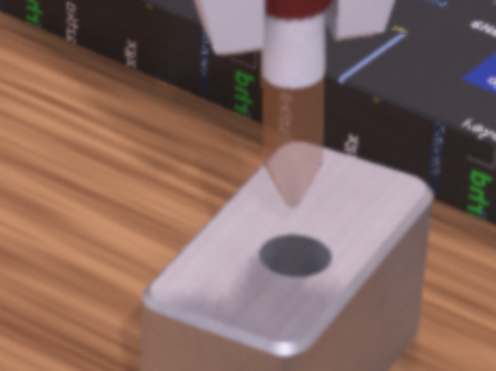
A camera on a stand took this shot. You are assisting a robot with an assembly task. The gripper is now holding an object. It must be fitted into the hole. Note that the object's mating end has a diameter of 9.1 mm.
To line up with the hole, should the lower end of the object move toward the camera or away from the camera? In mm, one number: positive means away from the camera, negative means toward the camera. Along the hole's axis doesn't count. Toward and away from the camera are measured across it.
-4
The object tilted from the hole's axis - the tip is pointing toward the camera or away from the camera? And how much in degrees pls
away, 1°
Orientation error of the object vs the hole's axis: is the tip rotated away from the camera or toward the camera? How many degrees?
away, 1°
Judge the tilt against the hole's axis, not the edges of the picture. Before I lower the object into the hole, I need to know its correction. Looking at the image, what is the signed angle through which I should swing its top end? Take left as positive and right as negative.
-3°
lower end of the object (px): [292, 203]
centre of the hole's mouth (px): [295, 255]
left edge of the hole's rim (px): [258, 253]
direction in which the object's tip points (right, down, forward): [0.06, 0.81, 0.59]
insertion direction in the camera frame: [0.01, 0.81, 0.58]
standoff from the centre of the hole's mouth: 7 mm
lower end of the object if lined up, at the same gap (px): [297, 220]
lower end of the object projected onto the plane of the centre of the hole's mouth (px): [290, 238]
